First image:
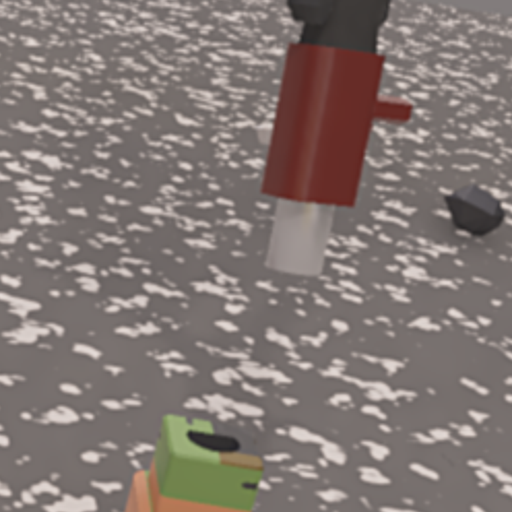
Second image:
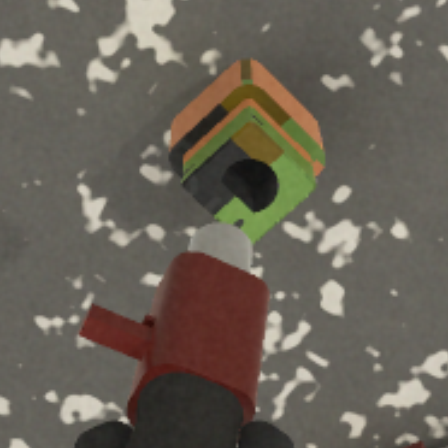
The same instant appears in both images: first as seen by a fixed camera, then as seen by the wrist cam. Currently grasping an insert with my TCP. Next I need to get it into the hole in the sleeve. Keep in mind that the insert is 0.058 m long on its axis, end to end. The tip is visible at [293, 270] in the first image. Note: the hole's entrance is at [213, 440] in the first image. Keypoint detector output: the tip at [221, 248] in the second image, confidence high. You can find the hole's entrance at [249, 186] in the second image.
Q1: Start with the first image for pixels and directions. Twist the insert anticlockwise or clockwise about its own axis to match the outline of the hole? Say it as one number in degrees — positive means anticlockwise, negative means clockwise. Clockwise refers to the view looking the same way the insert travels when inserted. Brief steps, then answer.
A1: Across its tip, its midline runs from [269, 268] to [316, 272]
Matched to the hole, that would run from [266, 266] to [320, 273]
So it's rolled about 20° anticlockwise
So: -20

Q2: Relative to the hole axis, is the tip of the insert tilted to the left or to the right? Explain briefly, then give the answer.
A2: Tip at [293, 270]
30 mm back along its center line: [338, 41]
If it were straight, that would be at [356, 48]
The difference has a component of 19.2 px to the left
At about 7.99 px/mm, that's 19.2 / 7.99 = 2.4 mm
Its tail end leans asin(2.4 / 30) = 5° that way, so its tip points to the right
So: Right

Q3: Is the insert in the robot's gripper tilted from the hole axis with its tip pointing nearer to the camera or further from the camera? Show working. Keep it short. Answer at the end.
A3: If it were straight, the insert would be seen about 73° from end-on
It's seen about 83° from end-on
Its tail end leans 83 - 73 = 10° further from the camera, so its tip points nearer to the camera
So: Nearer

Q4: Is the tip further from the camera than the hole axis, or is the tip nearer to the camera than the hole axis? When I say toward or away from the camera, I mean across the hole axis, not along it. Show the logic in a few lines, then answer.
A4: The first image: tip at [293, 270], hole at [213, 440]
The second image: tip at [221, 248], hole at [249, 186]
Let g be the gap along the axis, d the offset away from the first image's camera, and s the offset to the right in the first image
s ≈ 4.2 mm
In the first image it looks 24.8 mm out along the axis: 0.92 g + 0.4 d = 24.8
In the second image it looks -3.8 mm across the axis (right is positive): -0.89 d - 0.45 s = -3.8
Solving: g = 26.0 mm, d = 2.1 mm
So: Further
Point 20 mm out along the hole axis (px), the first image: [249, 309]
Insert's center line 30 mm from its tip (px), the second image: [189, 417]
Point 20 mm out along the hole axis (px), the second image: [254, 246]
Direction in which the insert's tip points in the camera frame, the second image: [0.00, -0.52, 0.86]
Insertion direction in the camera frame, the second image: [-0.12, -0.38, 0.92]
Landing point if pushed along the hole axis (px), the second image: [219, 168]
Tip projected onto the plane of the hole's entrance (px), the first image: [244, 442]

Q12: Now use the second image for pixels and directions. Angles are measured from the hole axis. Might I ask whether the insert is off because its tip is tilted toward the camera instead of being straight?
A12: Yes

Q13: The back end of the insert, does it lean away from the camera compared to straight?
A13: Yes
